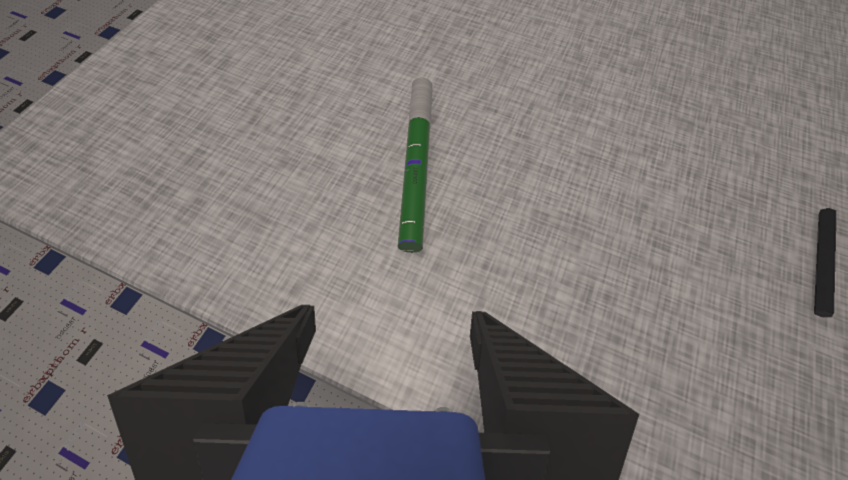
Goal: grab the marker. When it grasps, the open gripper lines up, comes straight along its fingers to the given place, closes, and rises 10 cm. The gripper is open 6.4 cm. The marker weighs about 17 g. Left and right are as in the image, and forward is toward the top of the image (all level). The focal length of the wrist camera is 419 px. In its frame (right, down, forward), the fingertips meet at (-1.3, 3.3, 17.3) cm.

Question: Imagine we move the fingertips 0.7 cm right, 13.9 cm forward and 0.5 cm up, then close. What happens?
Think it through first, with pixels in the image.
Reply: Open fingertips: (355, 69) and (471, 74)
Their height above the table: 7.9 cm
Way in: clear.
Between the pads: nothing. They close 7.7 cm to the side of it.
Answer: The fingers miss it, and close on air.

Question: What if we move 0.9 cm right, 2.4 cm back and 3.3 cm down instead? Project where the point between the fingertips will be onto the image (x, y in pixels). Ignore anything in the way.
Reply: (413, 392)

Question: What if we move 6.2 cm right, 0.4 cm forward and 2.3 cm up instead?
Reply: (557, 293)

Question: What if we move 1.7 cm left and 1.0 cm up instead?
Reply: (347, 312)

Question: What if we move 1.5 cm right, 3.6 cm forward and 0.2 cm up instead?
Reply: (428, 241)

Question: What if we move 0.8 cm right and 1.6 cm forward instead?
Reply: (413, 285)

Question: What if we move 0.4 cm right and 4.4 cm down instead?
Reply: (404, 345)

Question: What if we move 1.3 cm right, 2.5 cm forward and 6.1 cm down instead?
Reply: (422, 307)
